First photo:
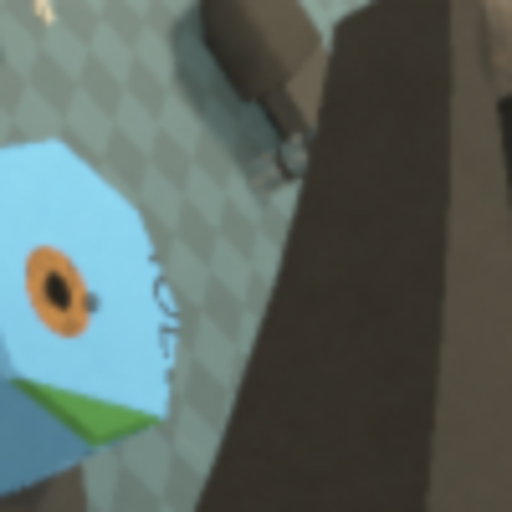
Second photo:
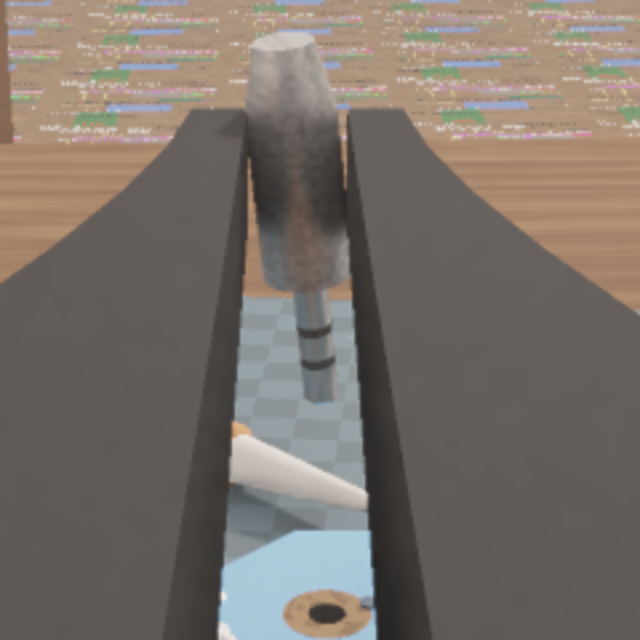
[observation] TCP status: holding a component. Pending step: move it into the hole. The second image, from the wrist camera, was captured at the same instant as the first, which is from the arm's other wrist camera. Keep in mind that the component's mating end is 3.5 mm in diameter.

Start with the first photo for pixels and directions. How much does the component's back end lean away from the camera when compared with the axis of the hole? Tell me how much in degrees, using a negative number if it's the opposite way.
-6.8
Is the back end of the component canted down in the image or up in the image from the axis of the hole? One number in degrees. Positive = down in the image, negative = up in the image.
-2.1
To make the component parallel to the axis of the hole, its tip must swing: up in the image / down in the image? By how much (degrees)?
2.1° up
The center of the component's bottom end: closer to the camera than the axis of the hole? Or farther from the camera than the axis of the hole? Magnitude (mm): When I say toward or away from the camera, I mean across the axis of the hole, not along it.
0 mm
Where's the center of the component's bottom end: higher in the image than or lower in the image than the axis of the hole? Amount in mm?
0 mm
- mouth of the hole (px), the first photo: [57, 291]
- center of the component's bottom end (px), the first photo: [254, 183]
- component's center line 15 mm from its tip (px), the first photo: [375, 112]
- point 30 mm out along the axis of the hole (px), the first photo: [304, 163]
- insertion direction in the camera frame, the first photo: [-0.82, 0.48, 0.32]
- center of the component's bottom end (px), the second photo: [322, 398]
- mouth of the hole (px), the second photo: [327, 613]
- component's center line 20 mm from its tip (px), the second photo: [302, 216]
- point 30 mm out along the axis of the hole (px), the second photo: [328, 350]
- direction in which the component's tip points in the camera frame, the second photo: [0.10, 0.93, 0.37]
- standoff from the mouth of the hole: 25 mm
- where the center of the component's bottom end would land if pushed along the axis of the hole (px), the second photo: [321, 614]
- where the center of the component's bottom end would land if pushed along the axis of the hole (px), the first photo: [53, 288]
